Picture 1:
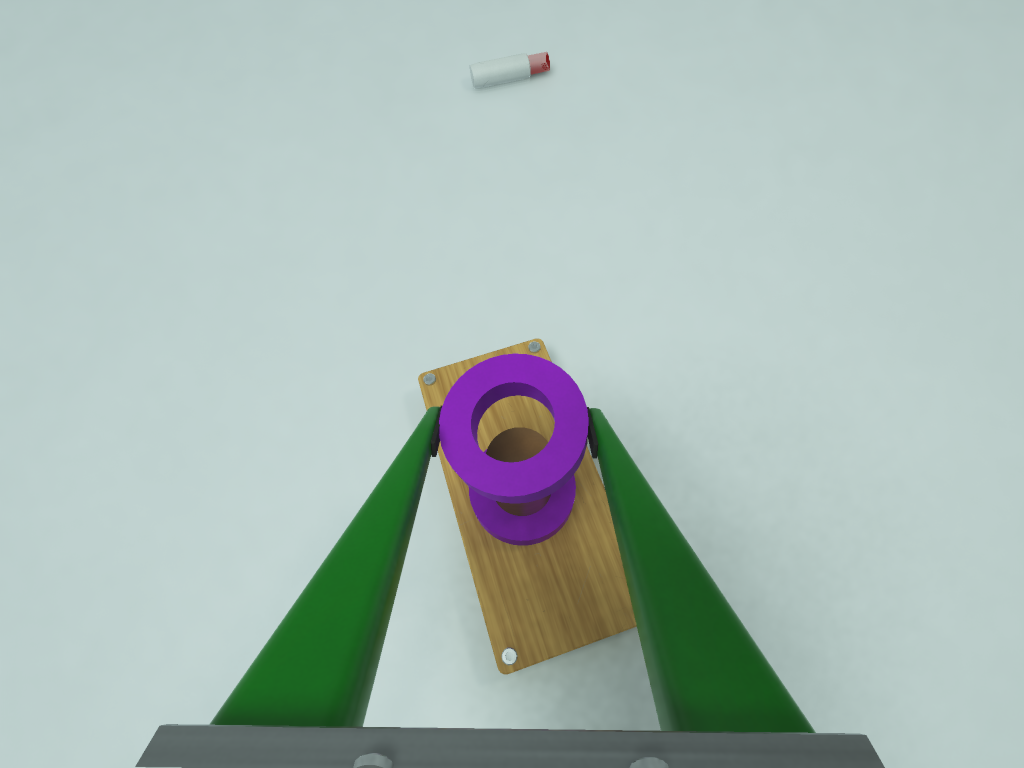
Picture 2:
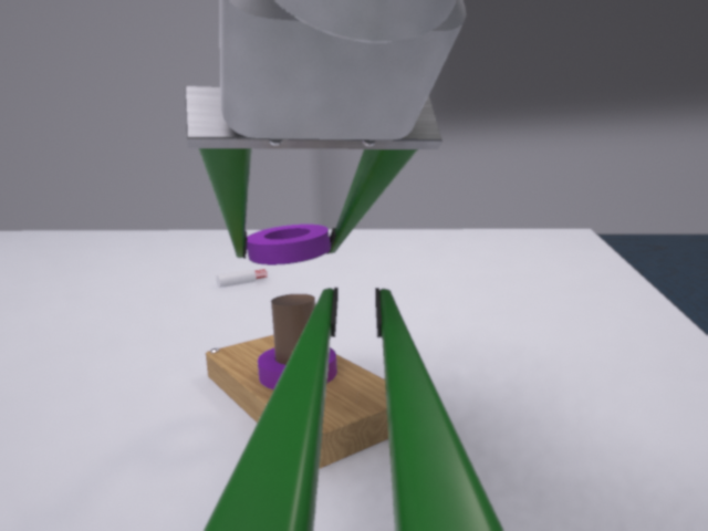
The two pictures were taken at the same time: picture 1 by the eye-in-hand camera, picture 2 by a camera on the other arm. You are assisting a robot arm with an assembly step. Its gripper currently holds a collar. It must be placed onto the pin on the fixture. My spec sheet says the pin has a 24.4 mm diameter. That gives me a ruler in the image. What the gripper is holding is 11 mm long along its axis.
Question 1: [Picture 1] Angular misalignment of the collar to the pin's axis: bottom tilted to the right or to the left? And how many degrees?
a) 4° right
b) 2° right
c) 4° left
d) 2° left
a
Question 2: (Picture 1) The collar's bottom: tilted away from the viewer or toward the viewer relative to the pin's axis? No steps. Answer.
away
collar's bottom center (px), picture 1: [516, 432]
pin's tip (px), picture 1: [519, 459]
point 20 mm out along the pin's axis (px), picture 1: [517, 438]
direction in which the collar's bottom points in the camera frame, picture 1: [0.12, 0.39, 0.91]
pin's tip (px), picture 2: [293, 299]
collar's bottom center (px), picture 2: [289, 253]
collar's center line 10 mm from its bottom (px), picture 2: [287, 235]
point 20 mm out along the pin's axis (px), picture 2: [290, 263]
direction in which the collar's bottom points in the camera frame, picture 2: [0.09, 0.95, 0.29]
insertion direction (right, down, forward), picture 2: [0.04, 0.98, 0.21]
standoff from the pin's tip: 26 mm
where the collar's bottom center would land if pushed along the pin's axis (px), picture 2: [293, 299]
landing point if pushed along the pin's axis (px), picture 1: [519, 459]
